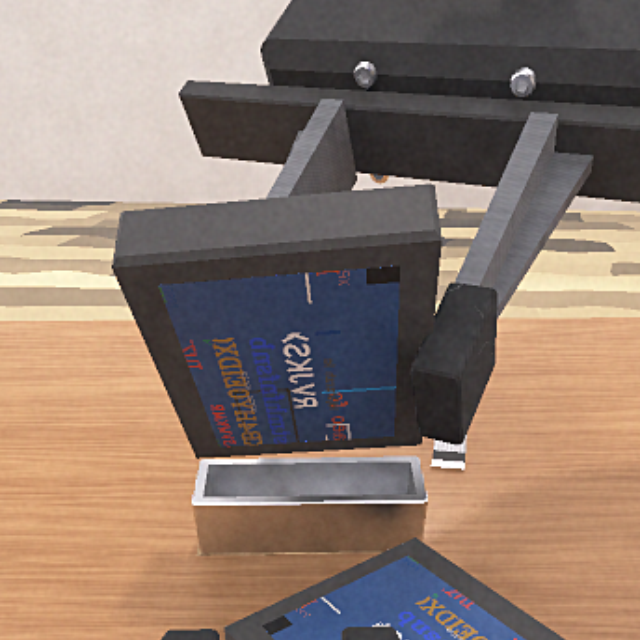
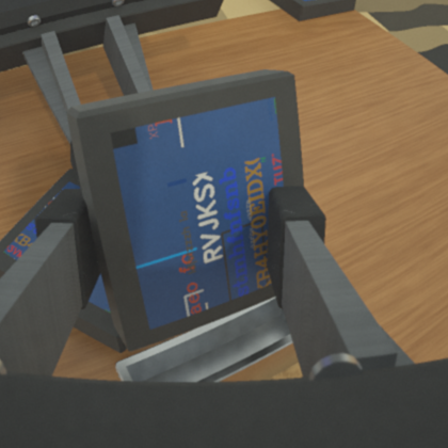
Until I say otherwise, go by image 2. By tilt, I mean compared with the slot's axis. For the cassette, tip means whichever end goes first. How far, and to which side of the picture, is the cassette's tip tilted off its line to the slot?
6° to the right
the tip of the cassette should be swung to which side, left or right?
left
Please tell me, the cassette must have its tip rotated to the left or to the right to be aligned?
To the left.
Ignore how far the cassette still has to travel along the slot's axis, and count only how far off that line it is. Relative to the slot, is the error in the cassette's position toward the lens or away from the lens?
Away from the lens
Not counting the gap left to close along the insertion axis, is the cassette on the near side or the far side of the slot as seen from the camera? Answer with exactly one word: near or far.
far
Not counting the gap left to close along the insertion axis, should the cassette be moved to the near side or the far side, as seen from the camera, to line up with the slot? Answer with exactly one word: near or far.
near
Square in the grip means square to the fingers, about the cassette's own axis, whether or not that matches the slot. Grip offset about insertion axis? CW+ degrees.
-25°
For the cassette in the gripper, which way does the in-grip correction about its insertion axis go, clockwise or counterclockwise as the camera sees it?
clockwise
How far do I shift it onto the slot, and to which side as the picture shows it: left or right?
1 mm to the right
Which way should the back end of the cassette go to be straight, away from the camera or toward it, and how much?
Toward the camera, 21 degrees.
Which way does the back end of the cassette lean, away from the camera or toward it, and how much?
Away from the camera, 21 degrees.
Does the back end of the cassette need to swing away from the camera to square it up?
No
